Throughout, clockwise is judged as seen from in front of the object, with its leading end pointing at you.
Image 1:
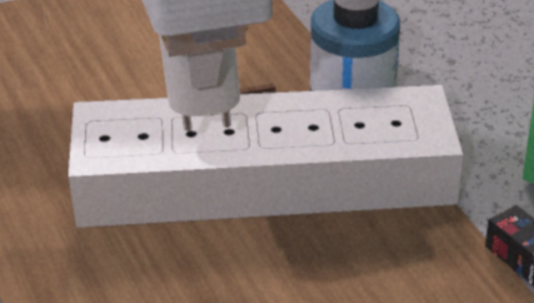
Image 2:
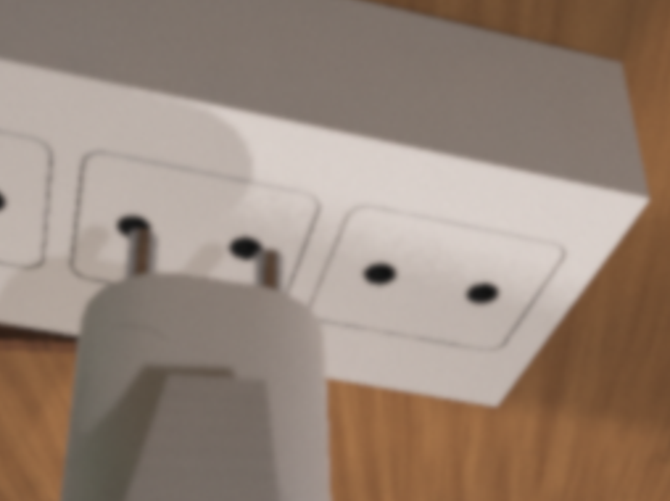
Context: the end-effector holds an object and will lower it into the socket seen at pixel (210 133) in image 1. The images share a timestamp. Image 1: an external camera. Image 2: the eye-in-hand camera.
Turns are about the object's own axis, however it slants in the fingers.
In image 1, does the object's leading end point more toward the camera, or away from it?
away
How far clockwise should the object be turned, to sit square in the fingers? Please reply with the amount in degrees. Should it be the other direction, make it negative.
11
